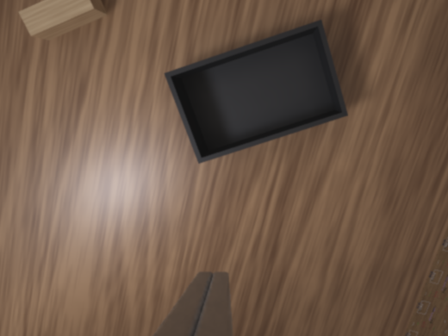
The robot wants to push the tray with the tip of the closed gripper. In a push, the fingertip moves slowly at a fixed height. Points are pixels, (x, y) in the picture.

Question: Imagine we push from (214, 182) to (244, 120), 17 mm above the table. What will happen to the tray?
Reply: It slides, and turns clockwise by about 15° (seen from above).
